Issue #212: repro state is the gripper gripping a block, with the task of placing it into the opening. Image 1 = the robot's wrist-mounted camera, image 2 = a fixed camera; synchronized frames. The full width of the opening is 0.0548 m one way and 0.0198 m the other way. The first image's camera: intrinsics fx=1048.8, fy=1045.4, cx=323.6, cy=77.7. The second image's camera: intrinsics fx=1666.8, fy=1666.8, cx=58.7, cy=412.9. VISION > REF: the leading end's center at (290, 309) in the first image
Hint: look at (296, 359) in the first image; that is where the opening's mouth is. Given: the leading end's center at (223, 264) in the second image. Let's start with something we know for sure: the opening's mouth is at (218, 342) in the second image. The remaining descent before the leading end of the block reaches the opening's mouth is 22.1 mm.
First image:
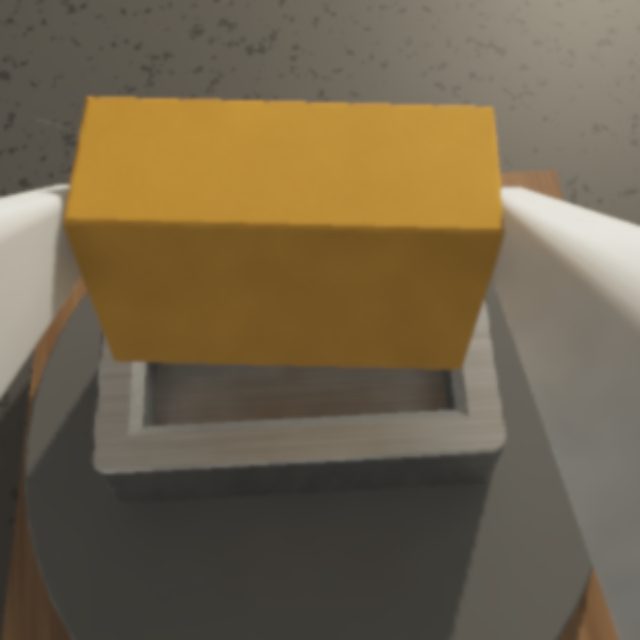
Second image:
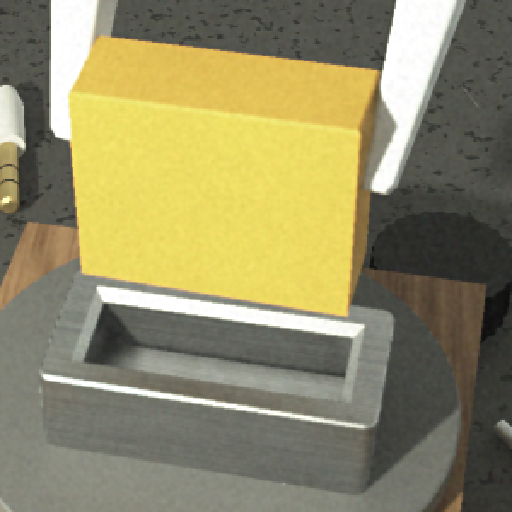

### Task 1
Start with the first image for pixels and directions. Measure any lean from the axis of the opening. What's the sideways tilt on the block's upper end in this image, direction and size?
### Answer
Right, 2°

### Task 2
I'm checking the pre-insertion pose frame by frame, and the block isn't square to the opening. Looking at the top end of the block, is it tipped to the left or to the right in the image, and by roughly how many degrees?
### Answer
To the right, about 2°

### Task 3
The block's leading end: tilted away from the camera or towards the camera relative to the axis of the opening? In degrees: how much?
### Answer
Towards, 1°

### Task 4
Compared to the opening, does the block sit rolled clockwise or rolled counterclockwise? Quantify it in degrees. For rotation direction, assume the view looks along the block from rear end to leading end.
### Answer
Clockwise, 4°

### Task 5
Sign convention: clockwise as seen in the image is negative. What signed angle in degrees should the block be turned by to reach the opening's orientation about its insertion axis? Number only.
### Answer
4

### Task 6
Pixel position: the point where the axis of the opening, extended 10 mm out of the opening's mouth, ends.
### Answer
(294, 338)

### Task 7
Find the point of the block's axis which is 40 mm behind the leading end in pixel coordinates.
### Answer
(287, 181)

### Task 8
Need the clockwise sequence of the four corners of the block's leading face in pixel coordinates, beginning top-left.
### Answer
(132, 255), (451, 263), (457, 367), (118, 359)

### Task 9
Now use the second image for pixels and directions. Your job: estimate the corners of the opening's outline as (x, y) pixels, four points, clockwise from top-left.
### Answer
(103, 294), (354, 330), (341, 395), (82, 355)

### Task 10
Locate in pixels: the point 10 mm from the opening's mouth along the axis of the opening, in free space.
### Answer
(220, 308)

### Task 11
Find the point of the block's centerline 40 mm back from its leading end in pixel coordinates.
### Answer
(223, 103)

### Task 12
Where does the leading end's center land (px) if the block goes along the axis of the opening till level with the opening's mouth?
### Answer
(219, 343)

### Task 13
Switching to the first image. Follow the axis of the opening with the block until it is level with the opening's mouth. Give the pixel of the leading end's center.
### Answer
(295, 358)

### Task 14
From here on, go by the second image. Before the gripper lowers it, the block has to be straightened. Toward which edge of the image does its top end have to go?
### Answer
Right
